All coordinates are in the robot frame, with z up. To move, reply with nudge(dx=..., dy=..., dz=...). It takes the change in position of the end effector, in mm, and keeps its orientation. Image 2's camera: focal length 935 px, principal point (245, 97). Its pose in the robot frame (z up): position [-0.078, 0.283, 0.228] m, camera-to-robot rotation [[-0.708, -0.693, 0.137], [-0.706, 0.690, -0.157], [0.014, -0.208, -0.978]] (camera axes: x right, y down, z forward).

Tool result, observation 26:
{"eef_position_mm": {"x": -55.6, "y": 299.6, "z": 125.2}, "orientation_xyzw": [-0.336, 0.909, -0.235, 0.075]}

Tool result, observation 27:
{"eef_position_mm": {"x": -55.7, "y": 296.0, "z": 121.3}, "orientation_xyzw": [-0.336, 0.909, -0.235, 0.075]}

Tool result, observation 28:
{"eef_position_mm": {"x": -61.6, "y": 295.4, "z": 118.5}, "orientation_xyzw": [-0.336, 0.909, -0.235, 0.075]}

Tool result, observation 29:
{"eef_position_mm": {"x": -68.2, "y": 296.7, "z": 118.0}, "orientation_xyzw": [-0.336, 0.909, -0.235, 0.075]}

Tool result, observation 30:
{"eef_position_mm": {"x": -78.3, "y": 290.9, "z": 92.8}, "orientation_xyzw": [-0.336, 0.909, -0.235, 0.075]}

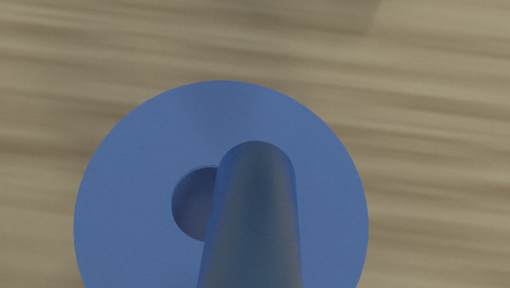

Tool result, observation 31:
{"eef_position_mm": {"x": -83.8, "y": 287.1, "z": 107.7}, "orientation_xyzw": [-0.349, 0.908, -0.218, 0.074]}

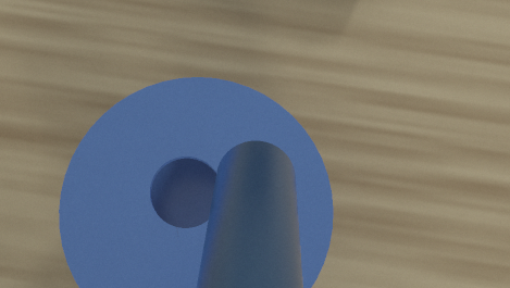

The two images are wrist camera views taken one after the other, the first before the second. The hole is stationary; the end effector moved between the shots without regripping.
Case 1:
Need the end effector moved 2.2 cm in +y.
nudge(dx=0.0, dy=22.0, dz=0.0)
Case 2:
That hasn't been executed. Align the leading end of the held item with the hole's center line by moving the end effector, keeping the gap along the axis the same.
nudge(dx=10.5, dy=10.1, dz=0.0)
